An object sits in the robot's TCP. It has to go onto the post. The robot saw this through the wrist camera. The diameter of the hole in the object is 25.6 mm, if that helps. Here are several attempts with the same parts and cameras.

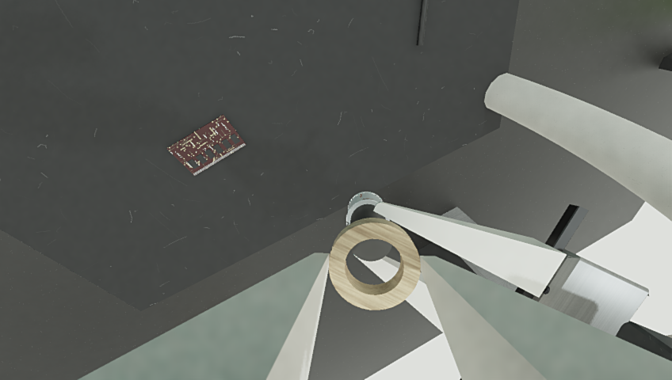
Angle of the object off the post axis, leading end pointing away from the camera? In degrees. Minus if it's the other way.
0

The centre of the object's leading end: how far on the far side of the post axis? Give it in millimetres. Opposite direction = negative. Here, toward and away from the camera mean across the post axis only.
0.0

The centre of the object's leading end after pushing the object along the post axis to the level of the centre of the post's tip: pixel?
(370, 240)

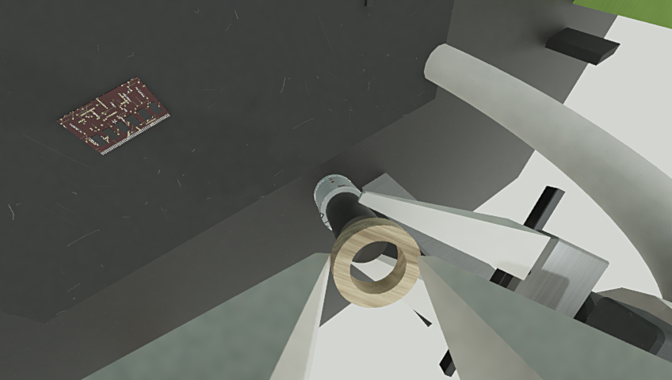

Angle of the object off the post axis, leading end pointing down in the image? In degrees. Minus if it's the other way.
0

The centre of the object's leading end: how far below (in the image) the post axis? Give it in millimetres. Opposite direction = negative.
5.6

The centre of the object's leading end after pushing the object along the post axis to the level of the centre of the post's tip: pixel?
(367, 250)

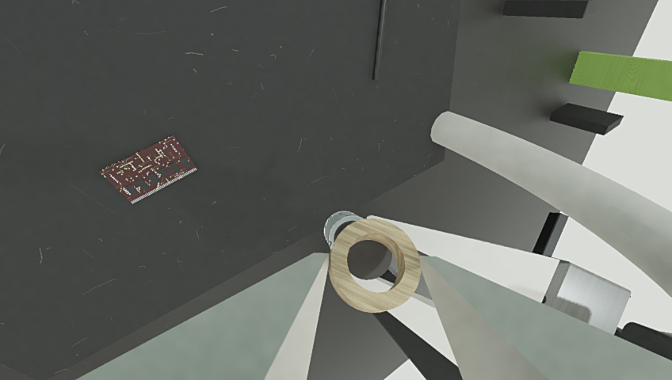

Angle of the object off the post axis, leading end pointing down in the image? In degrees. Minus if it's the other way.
27

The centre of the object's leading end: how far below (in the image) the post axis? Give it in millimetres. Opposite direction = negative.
2.5

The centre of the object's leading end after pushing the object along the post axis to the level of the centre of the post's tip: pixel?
(365, 260)

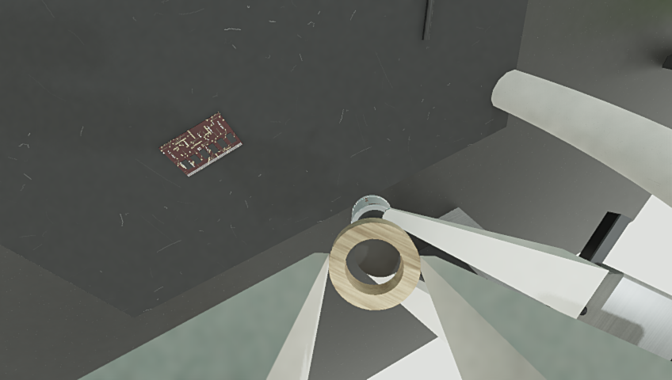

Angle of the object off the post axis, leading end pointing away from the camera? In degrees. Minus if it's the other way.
0

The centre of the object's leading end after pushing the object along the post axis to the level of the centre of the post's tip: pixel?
(372, 253)

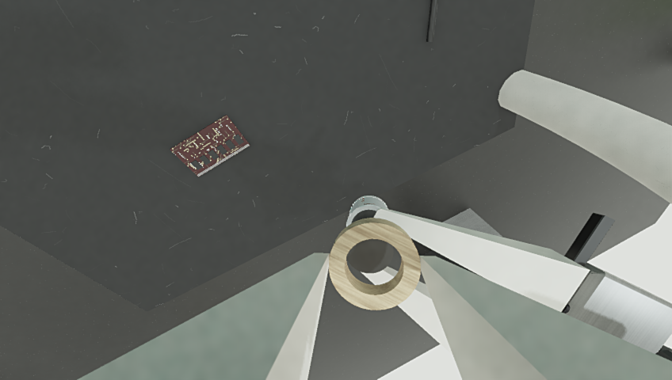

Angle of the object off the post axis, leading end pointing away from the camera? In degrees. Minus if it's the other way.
0

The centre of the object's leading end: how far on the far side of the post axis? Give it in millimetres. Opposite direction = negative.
-1.3

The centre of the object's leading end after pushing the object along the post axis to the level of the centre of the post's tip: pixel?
(373, 248)

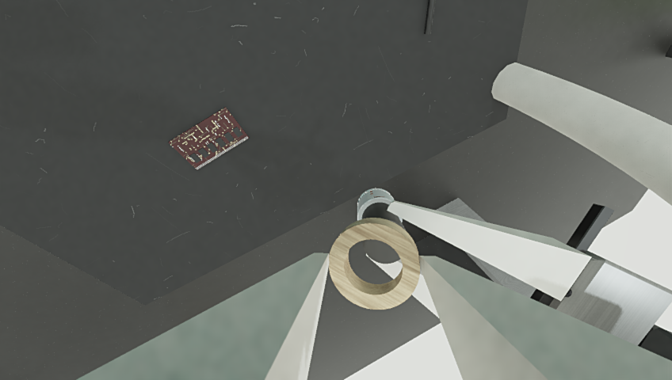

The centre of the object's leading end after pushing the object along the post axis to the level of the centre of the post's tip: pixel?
(372, 242)

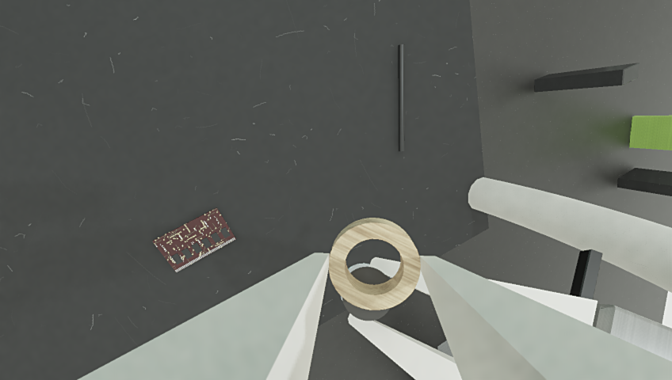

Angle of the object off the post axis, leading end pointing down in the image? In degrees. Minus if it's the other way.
-24

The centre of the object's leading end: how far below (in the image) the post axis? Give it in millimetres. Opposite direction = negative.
-15.7

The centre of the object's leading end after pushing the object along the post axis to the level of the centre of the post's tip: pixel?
(371, 259)

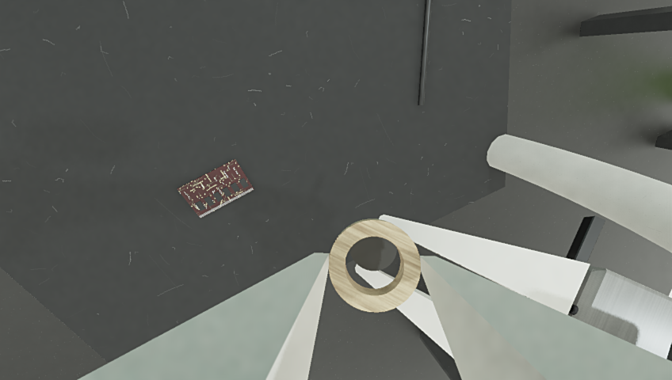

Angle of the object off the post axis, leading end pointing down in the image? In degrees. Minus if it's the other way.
-5

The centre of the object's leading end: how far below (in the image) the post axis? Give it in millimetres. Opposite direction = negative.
5.1

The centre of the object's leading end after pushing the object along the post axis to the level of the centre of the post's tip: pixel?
(371, 256)
